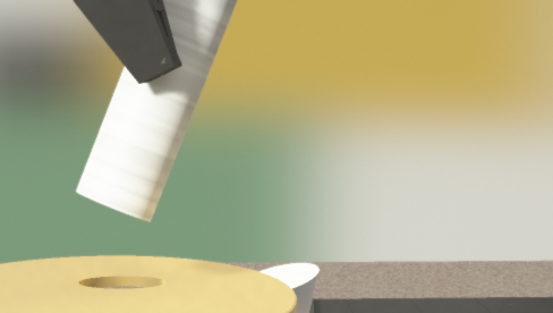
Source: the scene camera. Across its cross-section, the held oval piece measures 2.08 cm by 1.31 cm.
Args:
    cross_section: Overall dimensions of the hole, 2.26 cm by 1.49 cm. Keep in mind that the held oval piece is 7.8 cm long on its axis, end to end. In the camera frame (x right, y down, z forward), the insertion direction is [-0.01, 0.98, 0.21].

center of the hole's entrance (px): (122, 282)
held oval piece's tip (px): (113, 206)
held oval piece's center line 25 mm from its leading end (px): (149, 112)
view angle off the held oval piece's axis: 86°
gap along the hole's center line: 20.7 mm
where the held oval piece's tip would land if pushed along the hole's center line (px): (115, 286)
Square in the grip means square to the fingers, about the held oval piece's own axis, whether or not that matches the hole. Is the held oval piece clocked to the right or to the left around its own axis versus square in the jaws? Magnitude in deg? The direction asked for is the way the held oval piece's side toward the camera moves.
2° left
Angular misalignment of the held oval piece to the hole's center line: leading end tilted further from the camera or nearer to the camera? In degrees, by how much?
5° nearer
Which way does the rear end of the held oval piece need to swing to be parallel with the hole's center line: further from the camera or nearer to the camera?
nearer
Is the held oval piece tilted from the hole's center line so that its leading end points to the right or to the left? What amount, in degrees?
22° left
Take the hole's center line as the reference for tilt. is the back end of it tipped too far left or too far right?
right
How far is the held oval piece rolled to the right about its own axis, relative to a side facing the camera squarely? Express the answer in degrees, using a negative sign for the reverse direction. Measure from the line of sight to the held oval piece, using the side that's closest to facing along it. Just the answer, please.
-22
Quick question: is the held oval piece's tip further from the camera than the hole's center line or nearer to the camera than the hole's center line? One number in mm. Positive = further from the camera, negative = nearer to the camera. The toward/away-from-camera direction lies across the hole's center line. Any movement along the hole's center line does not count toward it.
-4.9
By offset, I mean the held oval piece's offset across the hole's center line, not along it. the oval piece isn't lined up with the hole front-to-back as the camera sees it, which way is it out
forward, toward the camera
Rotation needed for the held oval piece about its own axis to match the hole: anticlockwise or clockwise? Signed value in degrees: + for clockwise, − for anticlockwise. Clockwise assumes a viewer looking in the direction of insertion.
-17
